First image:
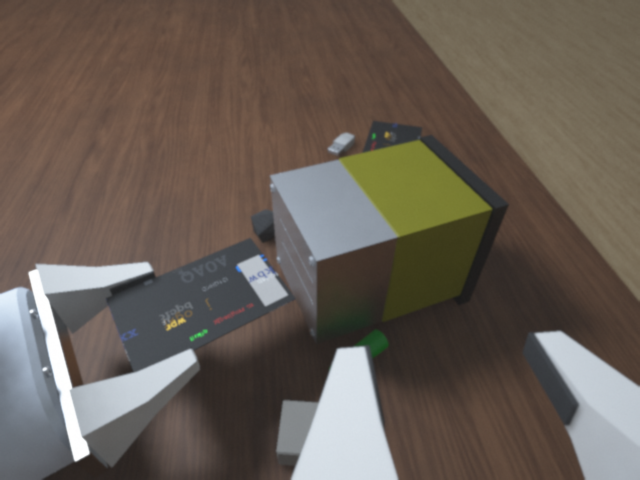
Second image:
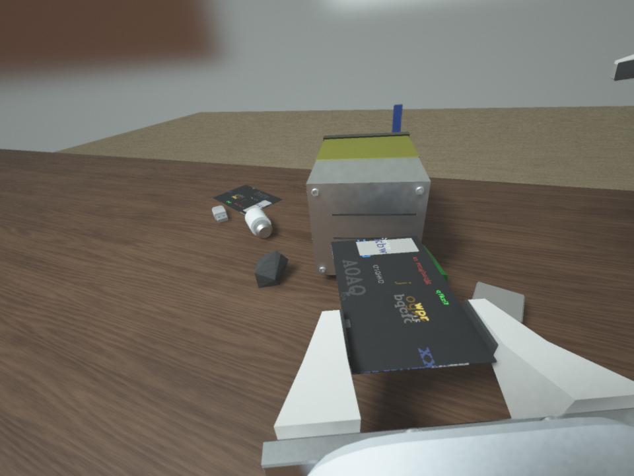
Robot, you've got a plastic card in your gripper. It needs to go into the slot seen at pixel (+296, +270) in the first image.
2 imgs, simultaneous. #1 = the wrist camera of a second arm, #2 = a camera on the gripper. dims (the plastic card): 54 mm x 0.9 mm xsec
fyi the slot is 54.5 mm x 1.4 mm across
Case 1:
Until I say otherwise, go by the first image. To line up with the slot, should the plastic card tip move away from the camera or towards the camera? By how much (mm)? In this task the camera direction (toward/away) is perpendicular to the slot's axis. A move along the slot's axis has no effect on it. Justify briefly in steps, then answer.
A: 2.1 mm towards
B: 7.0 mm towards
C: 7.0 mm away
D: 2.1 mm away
The first image: leading end at [271, 266], slot at [296, 270]
The second image: leading end at [373, 239], slot at [372, 238]
Let g be the gap along the axis, d the offset away from the first image's camera, and s the offset downward in the first image
s ≈ -6.2 mm
In the first image it looks 12.9 mm out along the axis: 0.98 g + 0.21 d = 12.9
In the second image it looks 0.5 mm across the axis (right is positive): -0.7 d + 0.71 s = 0.5
Solving: g = 14.7 mm, d = -7.0 mm
Answer: C
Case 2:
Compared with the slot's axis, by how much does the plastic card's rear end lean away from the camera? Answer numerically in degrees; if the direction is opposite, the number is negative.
-7
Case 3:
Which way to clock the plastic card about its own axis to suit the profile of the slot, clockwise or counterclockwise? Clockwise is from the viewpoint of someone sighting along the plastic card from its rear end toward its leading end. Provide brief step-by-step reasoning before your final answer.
Across its leading end, its midline runs from [251, 239] to [294, 297]
Matched to the slot, that would run from [251, 240] to [294, 296]
So it's rolled about 2° clockwise
Answer: counterclockwise
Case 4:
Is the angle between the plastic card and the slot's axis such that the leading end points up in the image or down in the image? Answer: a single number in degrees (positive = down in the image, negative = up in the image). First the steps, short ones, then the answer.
Leading end at [271, 266]
50 mm back along its center line: [188, 304]
If it were straight, that would be at [184, 292]
The difference has a component of 13.3 px down in the image
At about 1.86 px/mm, that's 13.3 / 1.86 = 7.2 mm
Its rear end leans asin(7.2 / 50) = 8° that way, so its leading end points up in the image
Answer: -8
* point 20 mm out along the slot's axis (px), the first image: [264, 279]
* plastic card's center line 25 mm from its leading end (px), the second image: [383, 264]
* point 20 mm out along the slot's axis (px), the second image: [373, 256]
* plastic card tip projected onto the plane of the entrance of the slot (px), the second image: [373, 226]
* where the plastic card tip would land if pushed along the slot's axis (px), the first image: [295, 259]
